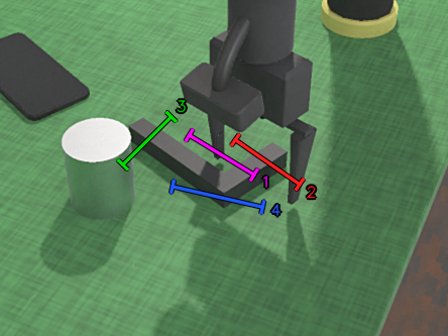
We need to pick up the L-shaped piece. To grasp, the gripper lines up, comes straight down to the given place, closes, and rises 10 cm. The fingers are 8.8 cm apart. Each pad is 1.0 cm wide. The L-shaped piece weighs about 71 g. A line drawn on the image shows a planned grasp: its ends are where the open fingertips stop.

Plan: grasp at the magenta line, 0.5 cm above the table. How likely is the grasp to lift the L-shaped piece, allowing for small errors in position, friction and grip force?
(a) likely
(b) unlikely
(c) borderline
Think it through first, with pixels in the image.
Open fingertips: (189, 135) and (254, 174)
Way in: a finger hits the L-shaped piece at (258, 162).
Answer: b
